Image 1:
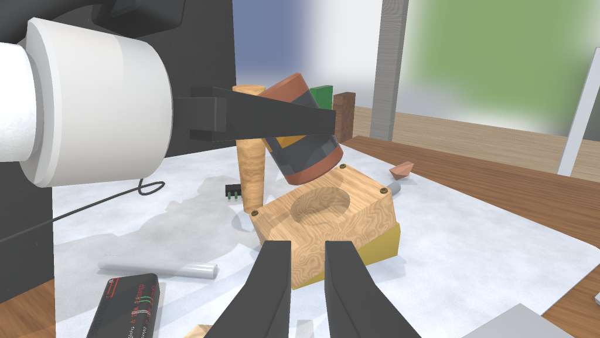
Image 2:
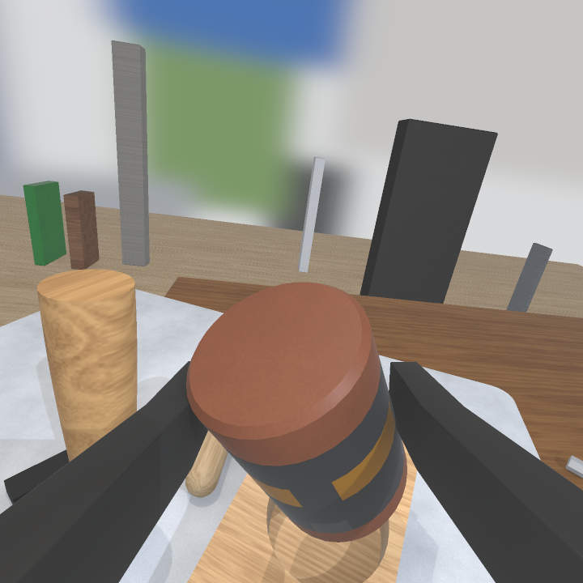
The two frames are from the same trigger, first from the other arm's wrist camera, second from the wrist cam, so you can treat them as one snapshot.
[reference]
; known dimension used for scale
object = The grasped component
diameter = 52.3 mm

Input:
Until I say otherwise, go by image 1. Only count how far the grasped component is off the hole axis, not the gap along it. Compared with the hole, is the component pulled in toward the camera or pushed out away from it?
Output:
Pushed out
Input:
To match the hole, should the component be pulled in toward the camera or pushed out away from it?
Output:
Pulled in
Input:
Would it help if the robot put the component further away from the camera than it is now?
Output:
No
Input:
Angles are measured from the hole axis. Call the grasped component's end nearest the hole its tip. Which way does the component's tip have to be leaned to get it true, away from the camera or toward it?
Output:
Away
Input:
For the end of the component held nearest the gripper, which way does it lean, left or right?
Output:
left
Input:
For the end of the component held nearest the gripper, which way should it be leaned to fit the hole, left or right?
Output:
right
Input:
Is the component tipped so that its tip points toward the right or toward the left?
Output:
Its tip points toward the right.
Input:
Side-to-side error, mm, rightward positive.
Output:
5.8 mm
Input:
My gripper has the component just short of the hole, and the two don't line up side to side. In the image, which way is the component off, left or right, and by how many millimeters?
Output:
Right, 5.8 mm
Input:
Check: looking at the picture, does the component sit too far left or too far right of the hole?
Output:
Too far right
